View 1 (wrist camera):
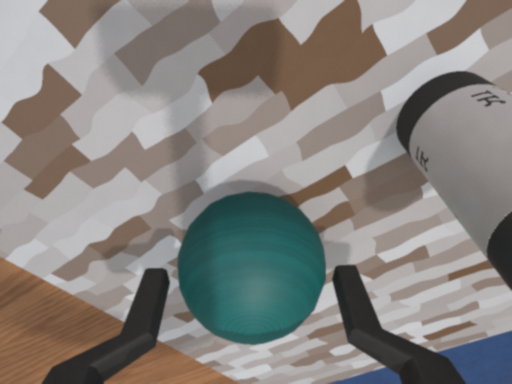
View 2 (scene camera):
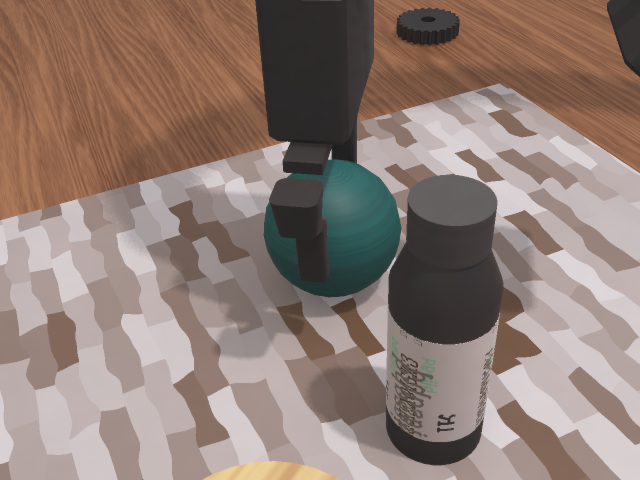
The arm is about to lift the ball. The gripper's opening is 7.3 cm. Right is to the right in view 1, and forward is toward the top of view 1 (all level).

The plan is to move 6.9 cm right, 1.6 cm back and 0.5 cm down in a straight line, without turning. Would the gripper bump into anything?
Yes.
